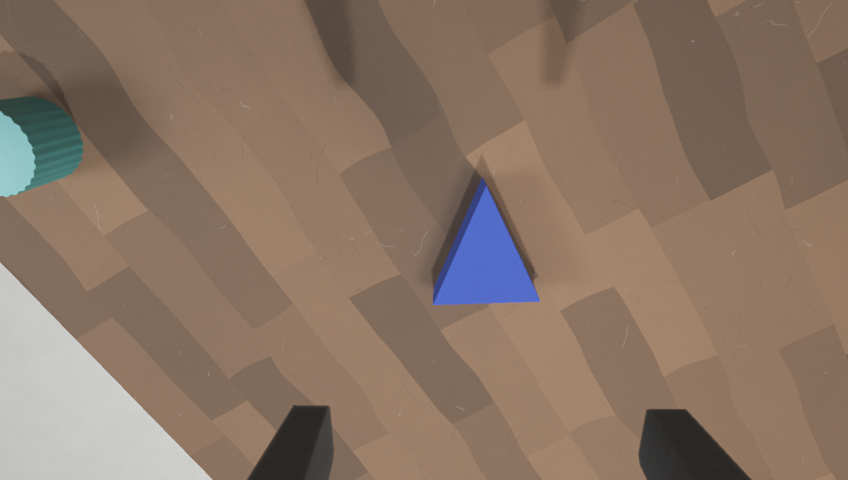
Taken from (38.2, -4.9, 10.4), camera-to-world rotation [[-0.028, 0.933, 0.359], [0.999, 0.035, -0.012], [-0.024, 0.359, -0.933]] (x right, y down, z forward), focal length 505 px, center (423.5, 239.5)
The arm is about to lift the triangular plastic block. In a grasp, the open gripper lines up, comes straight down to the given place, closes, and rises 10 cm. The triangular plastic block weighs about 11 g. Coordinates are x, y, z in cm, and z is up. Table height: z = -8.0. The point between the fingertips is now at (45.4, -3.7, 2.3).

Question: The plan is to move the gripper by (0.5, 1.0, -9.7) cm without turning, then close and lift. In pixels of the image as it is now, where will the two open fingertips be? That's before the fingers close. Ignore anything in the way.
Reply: (406, 262) and (569, 262)

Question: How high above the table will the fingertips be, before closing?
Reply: 0.6 cm

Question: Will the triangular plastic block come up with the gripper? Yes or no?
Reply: Yes

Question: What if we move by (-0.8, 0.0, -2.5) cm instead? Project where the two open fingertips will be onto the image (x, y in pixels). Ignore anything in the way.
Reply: (350, 328) and (609, 330)

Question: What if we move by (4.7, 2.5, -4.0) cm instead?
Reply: (444, 459) and (646, 462)

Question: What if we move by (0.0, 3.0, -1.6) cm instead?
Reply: (477, 384) and (750, 386)

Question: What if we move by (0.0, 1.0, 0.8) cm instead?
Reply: (379, 460) and (715, 465)

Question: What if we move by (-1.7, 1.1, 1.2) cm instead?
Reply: (378, 398) and (754, 402)

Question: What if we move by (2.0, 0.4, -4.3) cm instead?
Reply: (376, 379) and (588, 381)
